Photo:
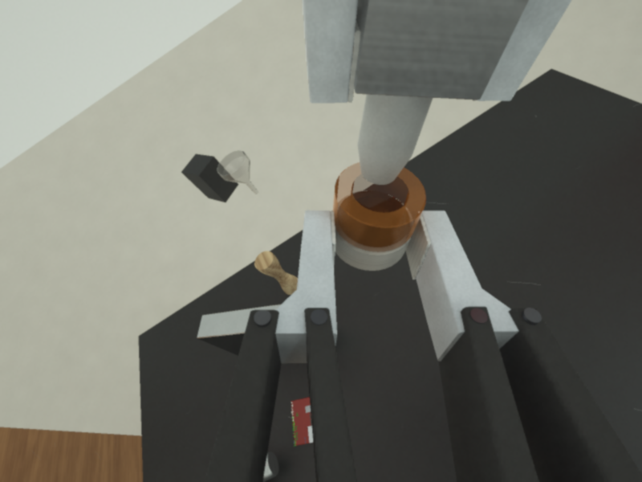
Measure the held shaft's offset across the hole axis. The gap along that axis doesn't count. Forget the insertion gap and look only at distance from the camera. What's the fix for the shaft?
Move it toward the camera.
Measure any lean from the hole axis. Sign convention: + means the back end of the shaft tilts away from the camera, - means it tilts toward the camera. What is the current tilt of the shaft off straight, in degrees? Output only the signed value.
+2
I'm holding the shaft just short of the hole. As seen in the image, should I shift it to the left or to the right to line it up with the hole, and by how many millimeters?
To the right, 2 mm
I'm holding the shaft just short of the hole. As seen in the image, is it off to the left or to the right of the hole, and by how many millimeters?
To the left, 2 mm
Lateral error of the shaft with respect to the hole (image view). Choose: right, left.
Left
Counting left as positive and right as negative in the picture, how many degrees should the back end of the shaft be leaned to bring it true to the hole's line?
2°
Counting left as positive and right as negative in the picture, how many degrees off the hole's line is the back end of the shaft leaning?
-2°
